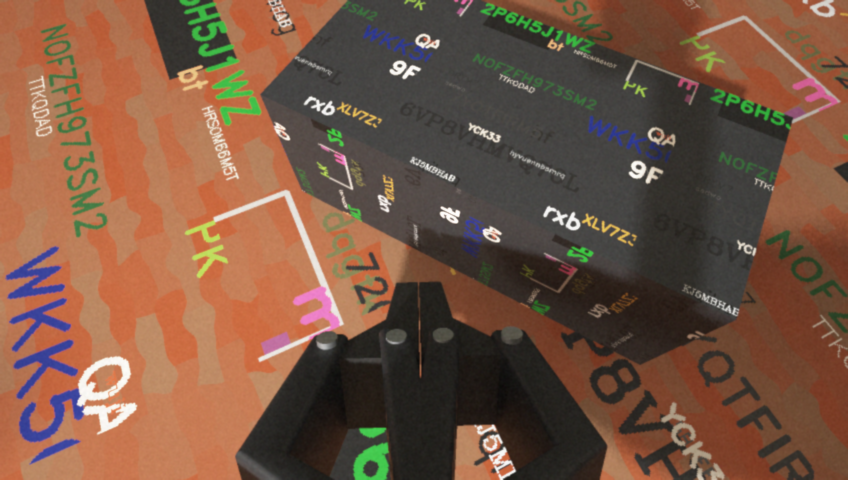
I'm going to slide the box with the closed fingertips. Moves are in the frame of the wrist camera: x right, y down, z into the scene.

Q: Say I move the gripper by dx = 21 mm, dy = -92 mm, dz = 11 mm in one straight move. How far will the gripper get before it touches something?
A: About 33 mm

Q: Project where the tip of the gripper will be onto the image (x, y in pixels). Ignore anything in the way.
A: [489, 7]
